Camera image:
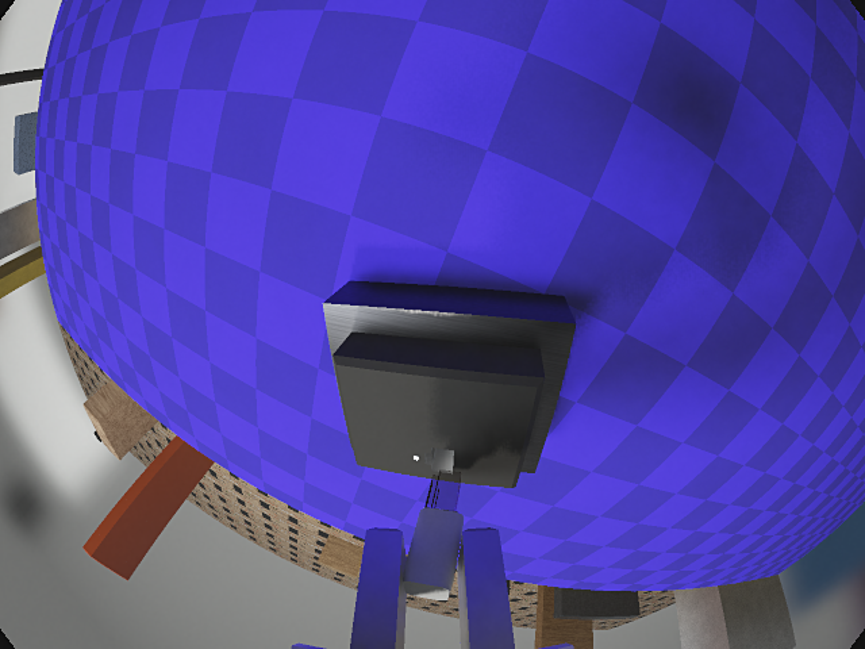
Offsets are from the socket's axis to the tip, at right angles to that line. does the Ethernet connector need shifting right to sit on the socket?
no
